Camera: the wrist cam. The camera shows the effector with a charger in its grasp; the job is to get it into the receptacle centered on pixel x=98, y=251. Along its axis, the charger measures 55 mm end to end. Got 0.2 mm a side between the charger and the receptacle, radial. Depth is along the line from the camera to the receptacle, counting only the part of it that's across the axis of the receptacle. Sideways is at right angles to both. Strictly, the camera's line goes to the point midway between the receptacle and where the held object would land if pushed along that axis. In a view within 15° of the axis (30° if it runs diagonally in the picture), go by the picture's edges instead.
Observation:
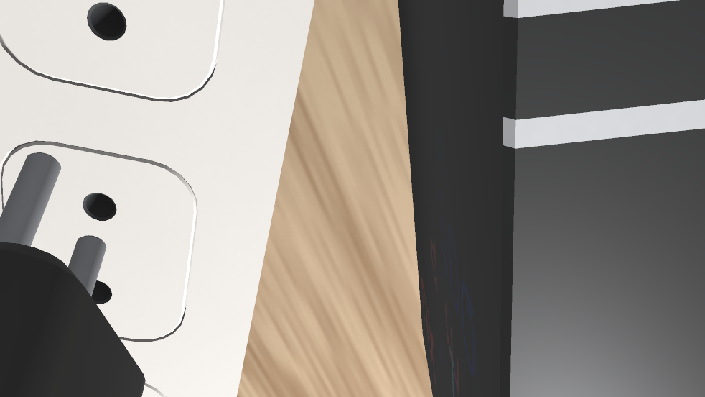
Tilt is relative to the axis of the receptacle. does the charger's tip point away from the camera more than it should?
no
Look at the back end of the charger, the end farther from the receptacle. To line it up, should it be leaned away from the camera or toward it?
Toward it
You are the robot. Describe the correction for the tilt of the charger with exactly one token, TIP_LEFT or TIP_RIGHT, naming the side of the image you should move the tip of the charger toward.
TIP_RIGHT
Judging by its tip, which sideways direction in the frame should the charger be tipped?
Right
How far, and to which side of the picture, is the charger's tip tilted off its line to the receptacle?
10° to the left
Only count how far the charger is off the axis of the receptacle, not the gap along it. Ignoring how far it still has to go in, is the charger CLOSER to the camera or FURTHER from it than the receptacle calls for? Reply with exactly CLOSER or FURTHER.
CLOSER
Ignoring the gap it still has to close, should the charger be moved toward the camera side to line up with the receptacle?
No
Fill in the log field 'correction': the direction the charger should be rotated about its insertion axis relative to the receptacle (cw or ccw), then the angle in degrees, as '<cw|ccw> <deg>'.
cw 14
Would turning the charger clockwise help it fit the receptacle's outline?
Yes.
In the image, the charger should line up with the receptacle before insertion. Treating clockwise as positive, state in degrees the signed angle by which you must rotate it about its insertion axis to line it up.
+14°
